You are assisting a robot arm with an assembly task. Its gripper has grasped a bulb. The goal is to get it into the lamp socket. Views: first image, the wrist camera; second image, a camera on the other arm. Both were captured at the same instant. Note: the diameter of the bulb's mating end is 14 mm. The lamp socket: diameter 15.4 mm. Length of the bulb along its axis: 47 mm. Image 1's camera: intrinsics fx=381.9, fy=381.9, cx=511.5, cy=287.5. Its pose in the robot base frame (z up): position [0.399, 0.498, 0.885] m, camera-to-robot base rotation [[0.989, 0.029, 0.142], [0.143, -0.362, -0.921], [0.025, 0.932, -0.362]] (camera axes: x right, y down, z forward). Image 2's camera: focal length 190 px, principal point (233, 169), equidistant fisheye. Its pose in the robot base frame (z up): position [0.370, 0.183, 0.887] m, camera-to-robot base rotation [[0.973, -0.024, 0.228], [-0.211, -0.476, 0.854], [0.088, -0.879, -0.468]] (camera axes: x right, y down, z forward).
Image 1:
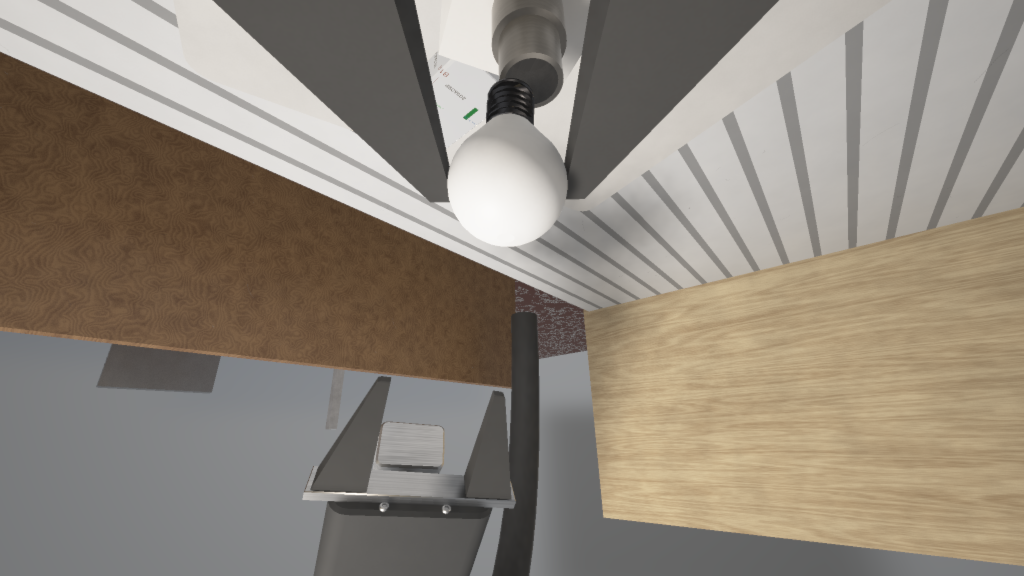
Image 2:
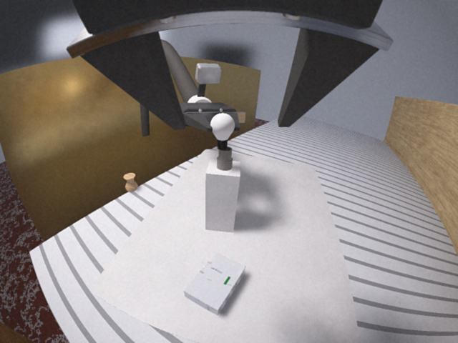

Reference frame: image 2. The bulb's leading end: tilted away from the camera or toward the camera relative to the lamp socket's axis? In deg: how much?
Toward, 0.6 degrees
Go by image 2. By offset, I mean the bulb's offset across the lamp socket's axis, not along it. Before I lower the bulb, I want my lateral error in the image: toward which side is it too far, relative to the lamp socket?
The left.
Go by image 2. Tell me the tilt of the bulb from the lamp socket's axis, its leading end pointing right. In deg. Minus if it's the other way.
3.3
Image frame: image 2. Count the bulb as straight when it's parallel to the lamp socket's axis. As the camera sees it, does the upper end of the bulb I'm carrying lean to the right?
No
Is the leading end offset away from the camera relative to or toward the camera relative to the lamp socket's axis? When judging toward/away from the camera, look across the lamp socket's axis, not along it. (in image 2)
Toward
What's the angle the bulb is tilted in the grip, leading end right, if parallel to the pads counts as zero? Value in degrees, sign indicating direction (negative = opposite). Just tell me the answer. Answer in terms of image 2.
2.9
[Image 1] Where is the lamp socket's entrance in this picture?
(531, 82)
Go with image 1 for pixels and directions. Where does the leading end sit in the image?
(510, 97)
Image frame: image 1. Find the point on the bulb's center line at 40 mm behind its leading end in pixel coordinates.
(506, 212)
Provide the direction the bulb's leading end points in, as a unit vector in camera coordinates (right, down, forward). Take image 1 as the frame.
[0.03, -0.92, 0.39]
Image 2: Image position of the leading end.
(222, 148)
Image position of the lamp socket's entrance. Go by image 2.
(225, 148)
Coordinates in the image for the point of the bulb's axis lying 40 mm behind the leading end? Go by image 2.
(222, 119)
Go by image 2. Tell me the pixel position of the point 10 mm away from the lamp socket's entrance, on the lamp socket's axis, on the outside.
(226, 141)
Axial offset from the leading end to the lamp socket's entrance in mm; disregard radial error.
1.8 mm
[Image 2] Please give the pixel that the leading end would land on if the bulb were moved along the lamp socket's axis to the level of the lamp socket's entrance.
(222, 149)
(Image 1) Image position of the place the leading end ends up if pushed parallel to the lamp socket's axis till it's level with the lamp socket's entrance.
(510, 92)
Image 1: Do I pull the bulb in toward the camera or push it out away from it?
Pull it in toward the camera, 3.0 mm.
